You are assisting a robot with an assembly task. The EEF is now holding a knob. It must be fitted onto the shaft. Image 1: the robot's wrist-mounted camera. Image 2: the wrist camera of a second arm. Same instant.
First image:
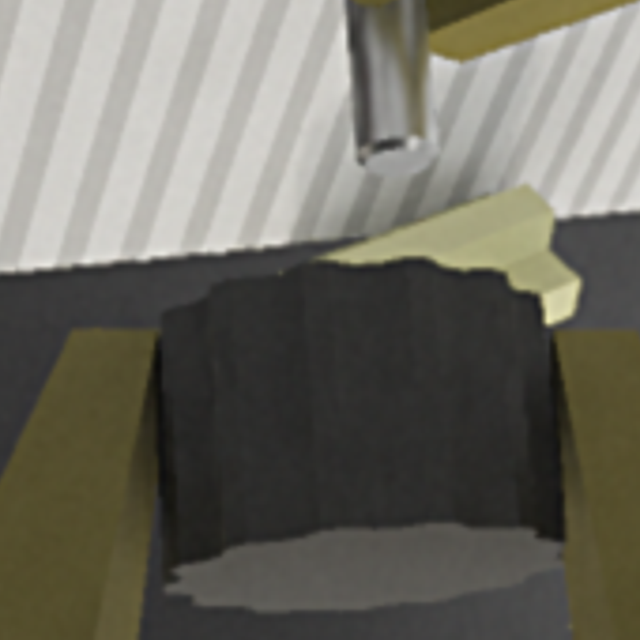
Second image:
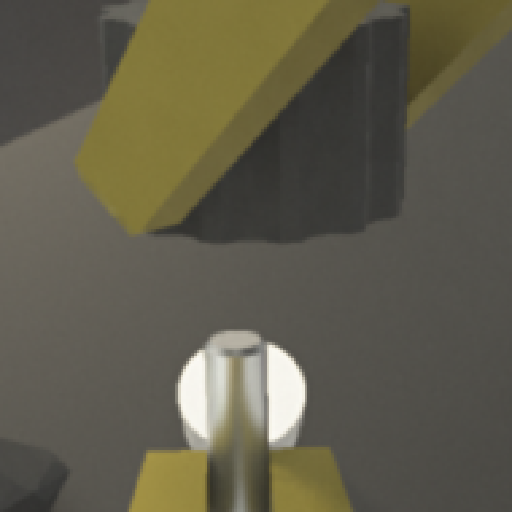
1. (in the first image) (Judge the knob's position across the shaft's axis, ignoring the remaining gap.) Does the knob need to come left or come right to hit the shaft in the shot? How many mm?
Right, 4.3 mm
